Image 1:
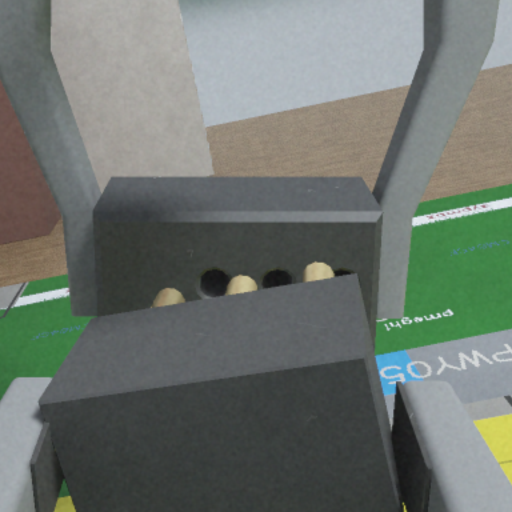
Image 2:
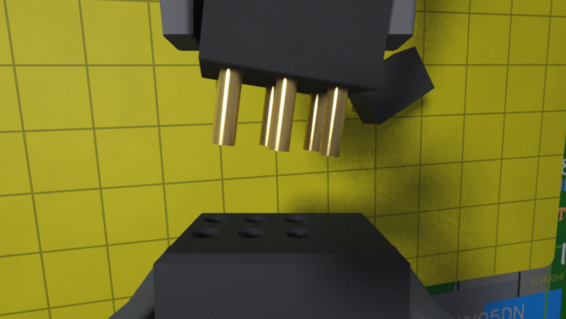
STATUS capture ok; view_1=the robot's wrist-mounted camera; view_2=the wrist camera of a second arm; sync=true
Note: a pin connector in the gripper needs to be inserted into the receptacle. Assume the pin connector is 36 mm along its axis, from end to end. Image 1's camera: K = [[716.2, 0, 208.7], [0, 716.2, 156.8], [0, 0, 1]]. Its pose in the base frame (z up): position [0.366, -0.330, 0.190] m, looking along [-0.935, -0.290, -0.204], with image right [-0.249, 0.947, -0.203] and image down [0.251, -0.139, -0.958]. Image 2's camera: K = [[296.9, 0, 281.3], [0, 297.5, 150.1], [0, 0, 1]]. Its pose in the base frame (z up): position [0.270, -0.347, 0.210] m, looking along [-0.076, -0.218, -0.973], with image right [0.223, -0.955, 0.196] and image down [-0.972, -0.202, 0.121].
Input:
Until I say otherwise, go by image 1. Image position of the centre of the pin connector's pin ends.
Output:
(251, 323)

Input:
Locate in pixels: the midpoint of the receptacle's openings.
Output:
(277, 314)

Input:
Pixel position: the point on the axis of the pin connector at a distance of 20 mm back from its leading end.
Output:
(237, 396)

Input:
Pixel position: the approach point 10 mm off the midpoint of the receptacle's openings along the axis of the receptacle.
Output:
(280, 340)

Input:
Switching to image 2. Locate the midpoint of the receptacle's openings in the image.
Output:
(253, 225)

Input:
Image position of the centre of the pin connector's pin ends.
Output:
(272, 147)

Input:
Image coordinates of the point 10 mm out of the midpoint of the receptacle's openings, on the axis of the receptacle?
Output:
(253, 189)

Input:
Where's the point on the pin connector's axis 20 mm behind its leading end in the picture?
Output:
(283, 63)

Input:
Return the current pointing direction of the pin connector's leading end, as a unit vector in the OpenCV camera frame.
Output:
[-0.12, 0.99, 0.07]

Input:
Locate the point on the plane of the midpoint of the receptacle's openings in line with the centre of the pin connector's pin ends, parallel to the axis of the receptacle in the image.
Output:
(273, 238)

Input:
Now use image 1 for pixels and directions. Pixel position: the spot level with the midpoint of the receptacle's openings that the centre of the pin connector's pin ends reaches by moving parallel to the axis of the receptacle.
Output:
(248, 266)

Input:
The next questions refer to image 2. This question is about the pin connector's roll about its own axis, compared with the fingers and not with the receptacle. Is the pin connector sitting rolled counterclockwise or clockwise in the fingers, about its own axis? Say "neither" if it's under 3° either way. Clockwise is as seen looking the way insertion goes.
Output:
Counterclockwise

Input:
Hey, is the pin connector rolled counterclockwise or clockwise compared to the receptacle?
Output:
Counterclockwise

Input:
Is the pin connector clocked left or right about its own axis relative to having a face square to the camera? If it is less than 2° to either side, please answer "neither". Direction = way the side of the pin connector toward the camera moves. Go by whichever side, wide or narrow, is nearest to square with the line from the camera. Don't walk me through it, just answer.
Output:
Right

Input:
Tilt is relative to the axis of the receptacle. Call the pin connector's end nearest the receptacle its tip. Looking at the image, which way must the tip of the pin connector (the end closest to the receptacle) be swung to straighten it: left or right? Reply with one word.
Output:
right

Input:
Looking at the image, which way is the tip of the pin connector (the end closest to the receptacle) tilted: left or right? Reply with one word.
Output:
left

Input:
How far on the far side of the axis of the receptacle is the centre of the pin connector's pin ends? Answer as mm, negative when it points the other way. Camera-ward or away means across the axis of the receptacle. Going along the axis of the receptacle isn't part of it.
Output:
-10

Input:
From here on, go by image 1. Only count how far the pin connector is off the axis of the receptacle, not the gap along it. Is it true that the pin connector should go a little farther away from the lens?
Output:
Yes

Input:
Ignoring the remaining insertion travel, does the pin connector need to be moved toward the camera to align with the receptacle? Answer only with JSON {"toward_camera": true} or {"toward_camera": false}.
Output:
{"toward_camera": false}

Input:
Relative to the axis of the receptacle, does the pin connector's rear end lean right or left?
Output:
Left
